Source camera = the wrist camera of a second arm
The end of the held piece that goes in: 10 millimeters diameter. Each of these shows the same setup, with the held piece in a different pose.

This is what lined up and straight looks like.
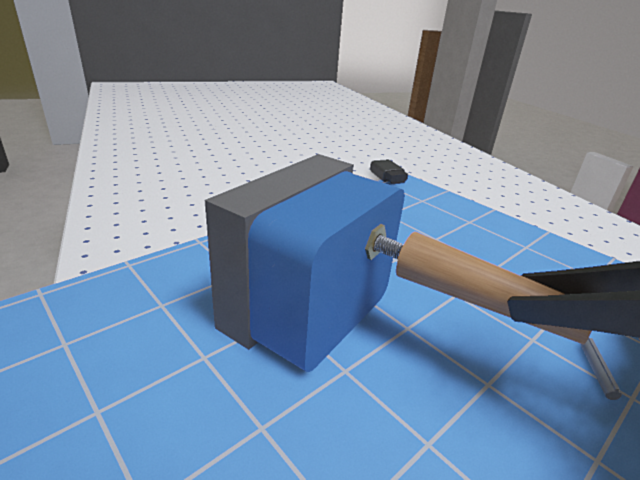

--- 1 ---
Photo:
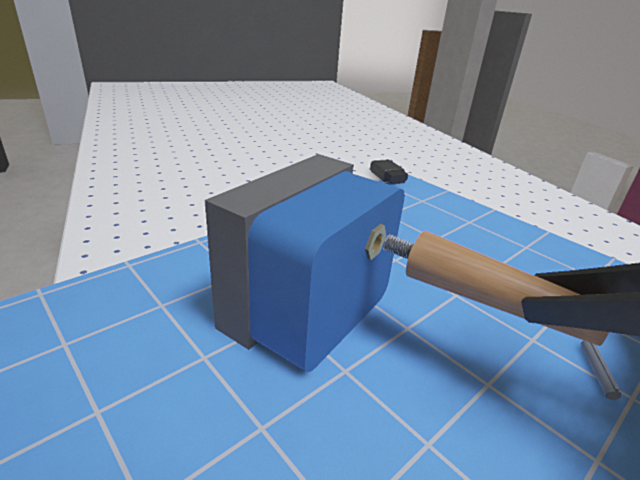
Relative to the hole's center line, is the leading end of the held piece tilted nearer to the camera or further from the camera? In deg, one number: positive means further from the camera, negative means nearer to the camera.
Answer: 0

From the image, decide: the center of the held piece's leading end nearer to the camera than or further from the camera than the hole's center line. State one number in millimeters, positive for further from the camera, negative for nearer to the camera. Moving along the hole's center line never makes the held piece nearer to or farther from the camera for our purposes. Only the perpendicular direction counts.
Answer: -1.7
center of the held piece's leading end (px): (386, 242)
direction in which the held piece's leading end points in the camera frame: [-0.81, -0.34, 0.47]

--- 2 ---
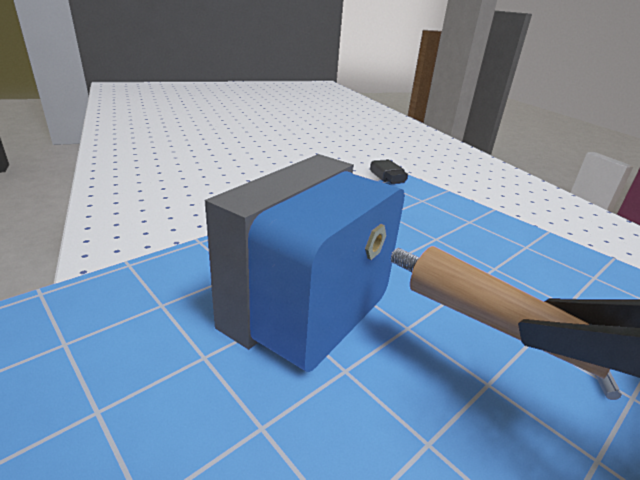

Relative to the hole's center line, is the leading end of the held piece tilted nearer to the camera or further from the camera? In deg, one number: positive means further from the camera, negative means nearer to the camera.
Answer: 7

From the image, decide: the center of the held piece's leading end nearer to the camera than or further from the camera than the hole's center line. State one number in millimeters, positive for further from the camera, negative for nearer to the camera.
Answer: 2.2
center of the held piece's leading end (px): (395, 255)
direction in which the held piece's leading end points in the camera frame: [-0.73, -0.38, 0.56]

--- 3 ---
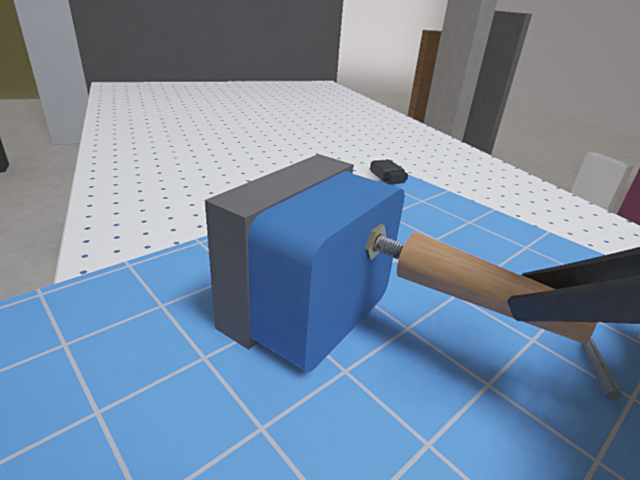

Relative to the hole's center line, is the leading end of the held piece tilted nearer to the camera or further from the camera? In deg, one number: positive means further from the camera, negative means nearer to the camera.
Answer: 0

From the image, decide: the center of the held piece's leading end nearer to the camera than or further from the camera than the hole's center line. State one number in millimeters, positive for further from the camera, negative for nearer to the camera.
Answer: -0.3
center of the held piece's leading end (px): (378, 243)
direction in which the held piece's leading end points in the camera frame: [-0.82, -0.34, 0.47]

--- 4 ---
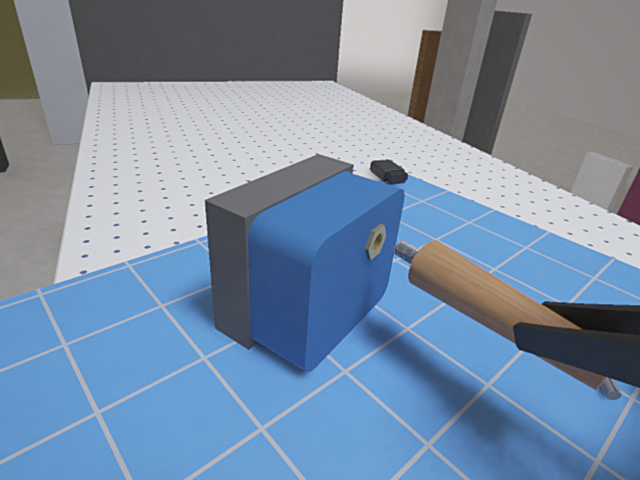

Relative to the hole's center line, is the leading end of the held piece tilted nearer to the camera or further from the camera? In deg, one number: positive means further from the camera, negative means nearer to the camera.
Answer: 13

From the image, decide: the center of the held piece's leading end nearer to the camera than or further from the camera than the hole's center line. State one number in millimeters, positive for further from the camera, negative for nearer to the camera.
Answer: 0.5
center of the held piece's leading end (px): (398, 247)
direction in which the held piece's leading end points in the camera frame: [-0.64, -0.44, 0.63]

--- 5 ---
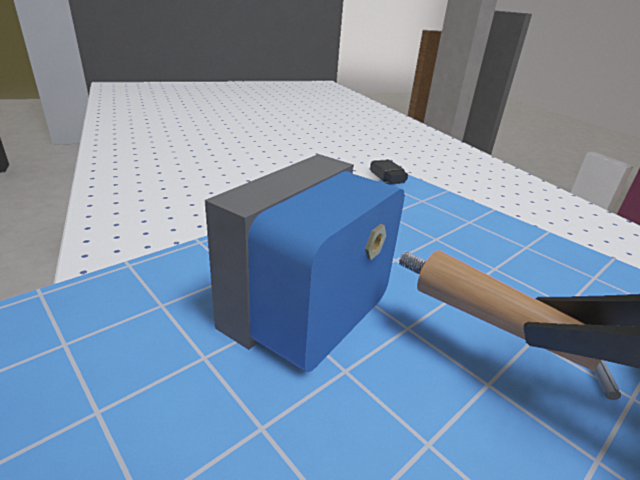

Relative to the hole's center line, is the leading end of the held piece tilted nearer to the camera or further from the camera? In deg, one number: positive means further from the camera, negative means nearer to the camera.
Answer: 6

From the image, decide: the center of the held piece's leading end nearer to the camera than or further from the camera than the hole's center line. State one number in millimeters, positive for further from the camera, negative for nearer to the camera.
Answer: 22.5
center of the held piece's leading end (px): (402, 258)
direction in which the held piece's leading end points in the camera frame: [-0.74, -0.39, 0.55]

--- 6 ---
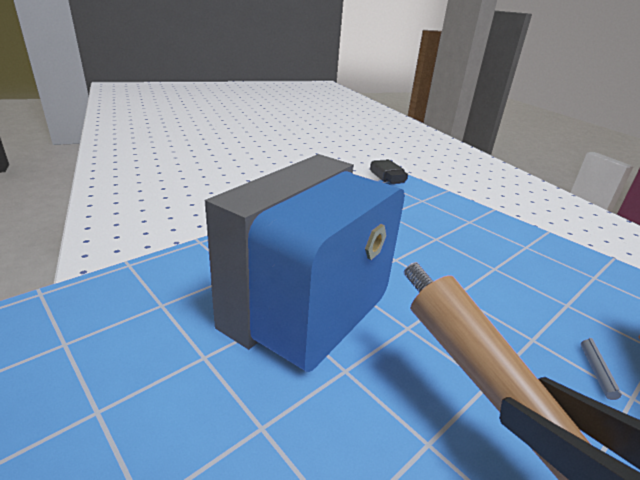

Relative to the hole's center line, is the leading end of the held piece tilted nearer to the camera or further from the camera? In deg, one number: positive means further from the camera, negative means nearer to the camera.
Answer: 13

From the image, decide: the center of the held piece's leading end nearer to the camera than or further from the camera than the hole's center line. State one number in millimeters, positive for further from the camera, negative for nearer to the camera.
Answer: -10.4
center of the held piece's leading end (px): (410, 268)
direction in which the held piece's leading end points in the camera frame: [-0.47, -0.67, 0.57]

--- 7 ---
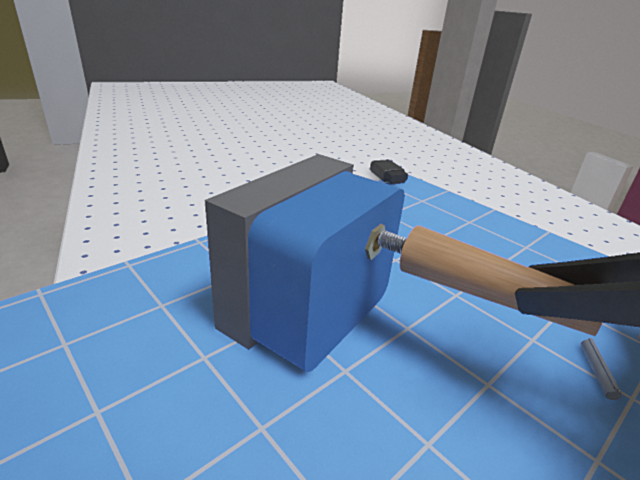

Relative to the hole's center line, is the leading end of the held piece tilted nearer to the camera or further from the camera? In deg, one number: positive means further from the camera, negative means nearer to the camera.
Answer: 2

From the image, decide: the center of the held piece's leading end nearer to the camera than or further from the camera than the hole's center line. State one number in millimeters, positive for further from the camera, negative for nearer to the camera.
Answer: -2.0
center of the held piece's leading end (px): (381, 238)
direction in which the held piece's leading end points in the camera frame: [-0.80, -0.32, 0.51]
